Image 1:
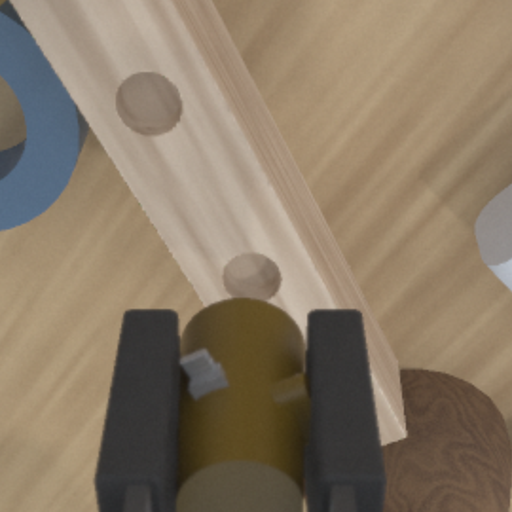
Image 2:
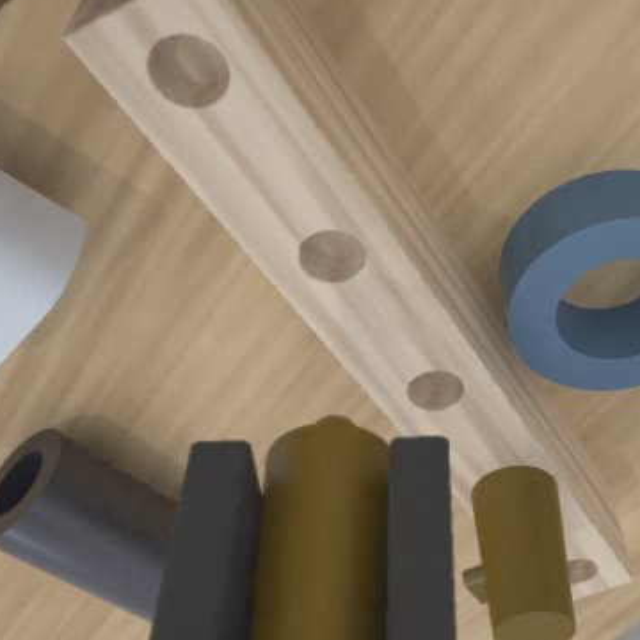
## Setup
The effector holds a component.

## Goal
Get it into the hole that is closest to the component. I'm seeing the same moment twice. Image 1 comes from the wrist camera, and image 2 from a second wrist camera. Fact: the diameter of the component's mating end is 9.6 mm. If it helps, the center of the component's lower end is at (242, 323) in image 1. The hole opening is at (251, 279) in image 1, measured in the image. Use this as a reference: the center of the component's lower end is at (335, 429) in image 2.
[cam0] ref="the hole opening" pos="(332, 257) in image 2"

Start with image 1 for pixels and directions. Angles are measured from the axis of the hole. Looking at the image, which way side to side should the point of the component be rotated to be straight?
Right

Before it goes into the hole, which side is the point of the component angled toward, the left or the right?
It's angled toward the left.

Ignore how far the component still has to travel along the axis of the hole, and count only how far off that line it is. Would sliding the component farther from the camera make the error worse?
No

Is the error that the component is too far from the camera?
No
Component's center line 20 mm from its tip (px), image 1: (241, 405)
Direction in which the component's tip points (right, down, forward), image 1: [0.00, -0.64, 0.77]
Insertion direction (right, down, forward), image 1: [0.04, -0.64, 0.77]
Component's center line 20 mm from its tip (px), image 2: (326, 542)
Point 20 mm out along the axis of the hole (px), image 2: (329, 342)
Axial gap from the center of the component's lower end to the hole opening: 28.6 mm
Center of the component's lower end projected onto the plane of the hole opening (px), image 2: (338, 302)
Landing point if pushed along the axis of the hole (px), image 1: (250, 232)

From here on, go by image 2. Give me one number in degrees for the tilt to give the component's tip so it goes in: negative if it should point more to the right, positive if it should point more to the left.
+2.1°
